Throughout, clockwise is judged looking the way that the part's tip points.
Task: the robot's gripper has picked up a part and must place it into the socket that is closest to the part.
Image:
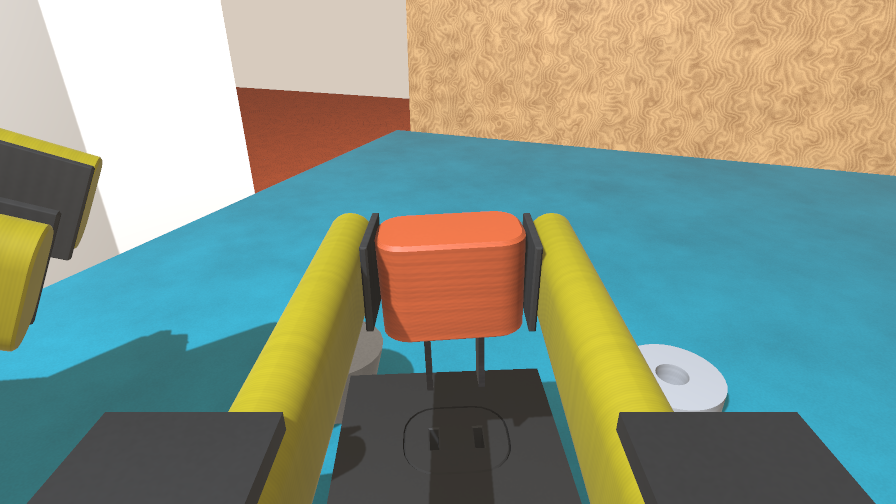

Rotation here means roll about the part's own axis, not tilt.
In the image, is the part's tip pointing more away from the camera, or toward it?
away
